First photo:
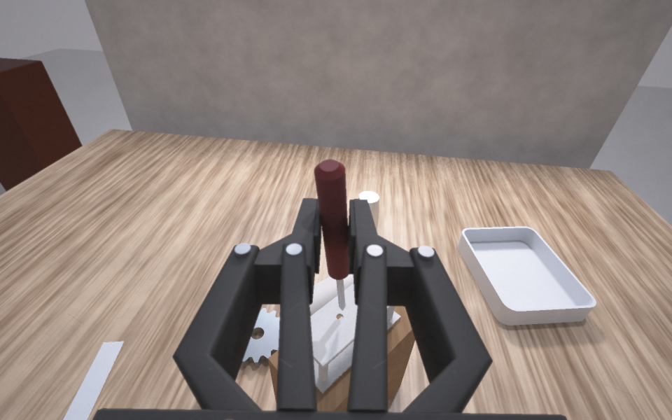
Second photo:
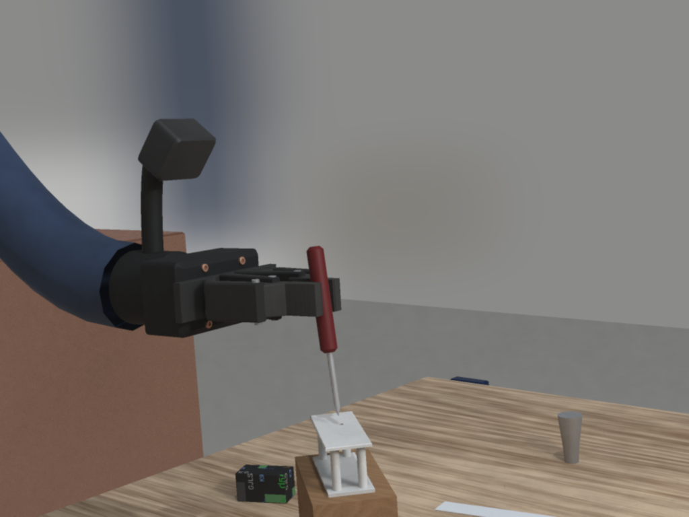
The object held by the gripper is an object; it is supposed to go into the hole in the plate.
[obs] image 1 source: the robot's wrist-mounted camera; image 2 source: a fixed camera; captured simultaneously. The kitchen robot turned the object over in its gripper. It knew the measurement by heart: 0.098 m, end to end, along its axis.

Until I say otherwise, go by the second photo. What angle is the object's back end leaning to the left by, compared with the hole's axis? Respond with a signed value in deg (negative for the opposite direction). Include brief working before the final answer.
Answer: Tip at [338, 415]
50 mm back along its center line: [326, 329]
If it were straight, that would be at [332, 330]
The difference has a component of 6.5 px to the left
At about 1.75 px/mm, that's 6.5 / 1.75 = 3.7 mm
Its back end leans asin(3.7 / 50) = 4° that way, so its tip points to the right
Answer: 4
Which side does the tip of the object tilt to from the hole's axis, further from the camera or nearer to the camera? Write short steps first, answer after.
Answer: If it were straight, the object would be seen about 74° from end-on
It's seen about 84° from end-on
Its back end leans 84 - 74 = 10° further from the camera, so its tip points nearer to the camera
Answer: Nearer
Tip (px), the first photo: [342, 310]
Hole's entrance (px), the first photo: [339, 316]
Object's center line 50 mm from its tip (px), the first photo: [337, 254]
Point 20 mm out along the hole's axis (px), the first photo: [341, 293]
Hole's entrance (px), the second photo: [339, 424]
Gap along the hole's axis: 5.4 mm
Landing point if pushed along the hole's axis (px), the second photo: [339, 425]
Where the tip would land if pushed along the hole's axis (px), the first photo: [342, 316]
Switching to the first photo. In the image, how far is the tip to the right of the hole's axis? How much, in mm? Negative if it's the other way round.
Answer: 1.2
